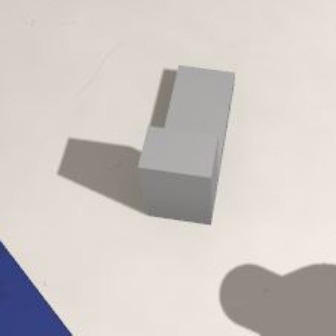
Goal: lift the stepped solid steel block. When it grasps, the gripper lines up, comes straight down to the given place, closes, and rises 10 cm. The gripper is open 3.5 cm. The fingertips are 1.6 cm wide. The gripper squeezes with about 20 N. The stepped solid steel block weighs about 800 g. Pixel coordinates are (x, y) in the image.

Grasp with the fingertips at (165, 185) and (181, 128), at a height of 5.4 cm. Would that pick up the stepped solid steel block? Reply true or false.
true
